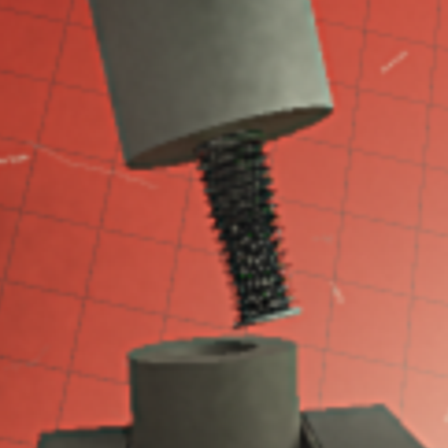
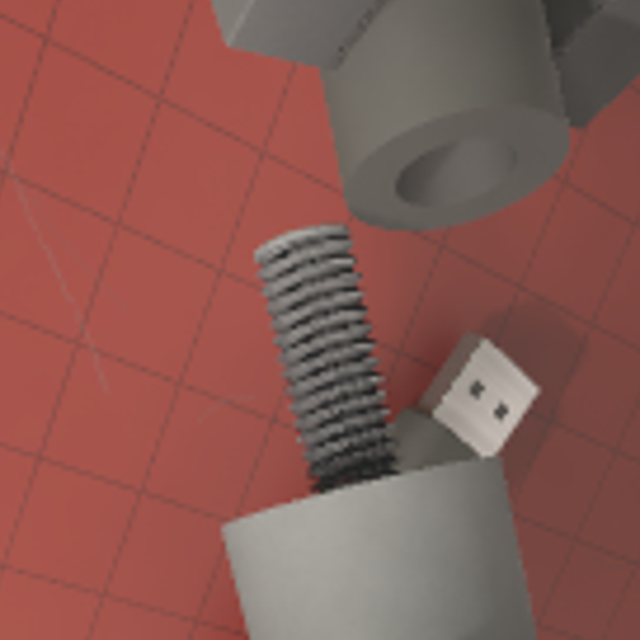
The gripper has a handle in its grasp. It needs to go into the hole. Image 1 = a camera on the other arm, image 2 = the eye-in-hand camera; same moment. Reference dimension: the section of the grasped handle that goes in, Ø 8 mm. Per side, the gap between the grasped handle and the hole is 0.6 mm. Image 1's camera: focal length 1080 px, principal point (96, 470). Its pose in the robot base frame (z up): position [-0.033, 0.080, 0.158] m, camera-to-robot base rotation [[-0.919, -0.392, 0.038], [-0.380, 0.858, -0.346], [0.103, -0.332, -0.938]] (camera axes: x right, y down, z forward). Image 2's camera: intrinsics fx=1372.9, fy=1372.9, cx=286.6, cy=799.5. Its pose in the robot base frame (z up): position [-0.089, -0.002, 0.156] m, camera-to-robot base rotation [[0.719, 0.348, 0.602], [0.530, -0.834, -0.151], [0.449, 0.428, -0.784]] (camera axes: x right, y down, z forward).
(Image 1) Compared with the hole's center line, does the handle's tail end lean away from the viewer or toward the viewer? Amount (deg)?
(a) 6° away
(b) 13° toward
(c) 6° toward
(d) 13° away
a

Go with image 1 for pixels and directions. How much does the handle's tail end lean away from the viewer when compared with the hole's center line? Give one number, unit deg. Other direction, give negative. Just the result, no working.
6

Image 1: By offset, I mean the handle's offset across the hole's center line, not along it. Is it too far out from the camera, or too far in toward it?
Too far out from the camera, 11.1 mm.

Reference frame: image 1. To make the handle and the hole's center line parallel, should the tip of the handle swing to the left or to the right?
Left

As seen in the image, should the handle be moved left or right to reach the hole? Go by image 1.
Left

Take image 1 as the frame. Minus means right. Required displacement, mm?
5.9 mm
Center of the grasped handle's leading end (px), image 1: (267, 321)
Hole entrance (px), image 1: (211, 348)
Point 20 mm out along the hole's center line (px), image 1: (201, 138)
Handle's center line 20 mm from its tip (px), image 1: (226, 136)
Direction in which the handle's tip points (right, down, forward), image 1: [0.23, 0.97, 0.12]
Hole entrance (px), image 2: (456, 173)
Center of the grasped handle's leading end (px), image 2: (301, 240)
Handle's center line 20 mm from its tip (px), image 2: (360, 498)
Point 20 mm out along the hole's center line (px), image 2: (508, 434)
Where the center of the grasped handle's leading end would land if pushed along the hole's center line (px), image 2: (299, 229)
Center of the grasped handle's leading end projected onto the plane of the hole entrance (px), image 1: (267, 329)
